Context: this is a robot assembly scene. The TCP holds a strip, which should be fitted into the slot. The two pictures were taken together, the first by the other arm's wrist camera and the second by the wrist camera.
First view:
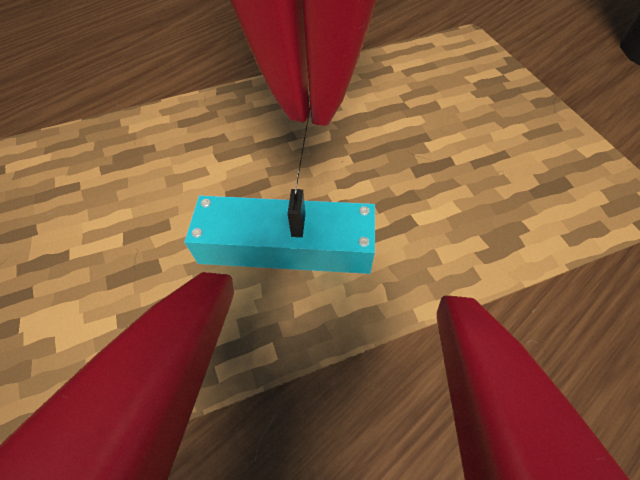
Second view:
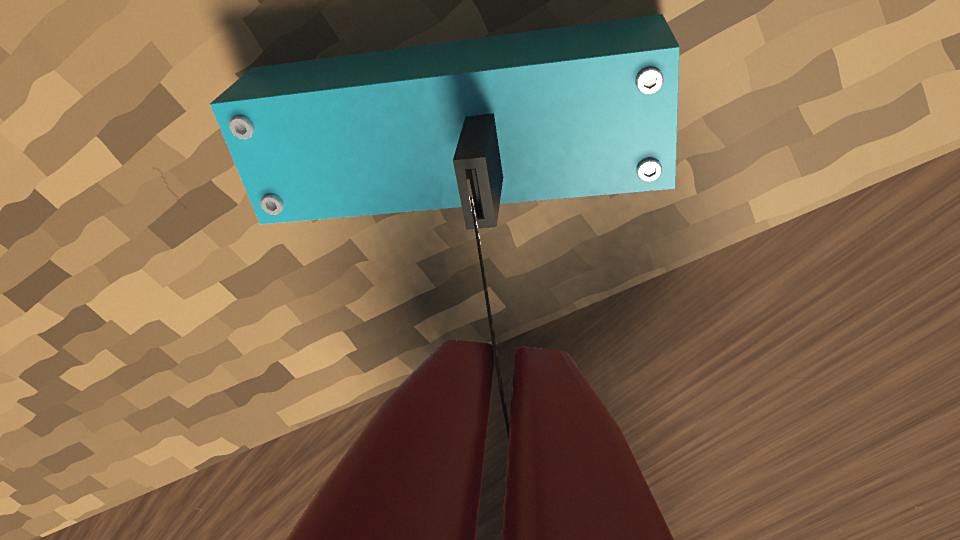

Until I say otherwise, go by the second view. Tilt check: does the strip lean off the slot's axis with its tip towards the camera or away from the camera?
Away
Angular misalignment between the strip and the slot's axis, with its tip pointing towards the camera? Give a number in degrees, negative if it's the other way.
-4
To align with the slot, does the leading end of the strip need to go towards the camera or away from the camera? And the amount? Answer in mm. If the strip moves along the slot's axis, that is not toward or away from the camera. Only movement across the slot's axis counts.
Away, 2.6 mm
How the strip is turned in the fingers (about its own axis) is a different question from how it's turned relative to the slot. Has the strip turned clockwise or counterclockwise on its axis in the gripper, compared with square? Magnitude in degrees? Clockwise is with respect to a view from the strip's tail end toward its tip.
Counterclockwise, 11°
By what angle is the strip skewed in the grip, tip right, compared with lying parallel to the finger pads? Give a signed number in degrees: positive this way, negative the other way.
-10
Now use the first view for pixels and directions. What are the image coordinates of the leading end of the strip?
(295, 191)
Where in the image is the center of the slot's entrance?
(295, 201)
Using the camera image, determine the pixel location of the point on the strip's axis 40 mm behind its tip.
(307, 123)
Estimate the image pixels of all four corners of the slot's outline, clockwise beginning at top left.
(295, 192), (298, 192), (295, 209), (293, 209)
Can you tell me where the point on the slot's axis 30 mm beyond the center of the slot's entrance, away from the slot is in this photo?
(289, 154)
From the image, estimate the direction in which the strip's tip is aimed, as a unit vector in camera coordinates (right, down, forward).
[-0.16, 0.51, 0.84]
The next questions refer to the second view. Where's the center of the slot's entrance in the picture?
(475, 194)
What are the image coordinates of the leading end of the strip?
(470, 192)
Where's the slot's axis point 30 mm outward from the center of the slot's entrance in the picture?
(454, 296)
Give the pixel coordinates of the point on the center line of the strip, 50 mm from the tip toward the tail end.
(503, 401)
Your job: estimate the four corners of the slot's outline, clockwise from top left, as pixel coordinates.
(467, 170), (474, 170), (482, 217), (476, 218)
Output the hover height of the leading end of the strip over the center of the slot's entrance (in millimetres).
4.1 mm
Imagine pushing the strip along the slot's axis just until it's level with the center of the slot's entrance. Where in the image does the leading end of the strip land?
(473, 181)
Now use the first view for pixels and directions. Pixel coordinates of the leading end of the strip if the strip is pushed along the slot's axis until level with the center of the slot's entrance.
(296, 196)
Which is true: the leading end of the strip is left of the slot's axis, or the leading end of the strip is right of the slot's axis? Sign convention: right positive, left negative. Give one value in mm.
0.6
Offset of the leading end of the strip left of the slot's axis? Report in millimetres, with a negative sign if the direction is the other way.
-0.6
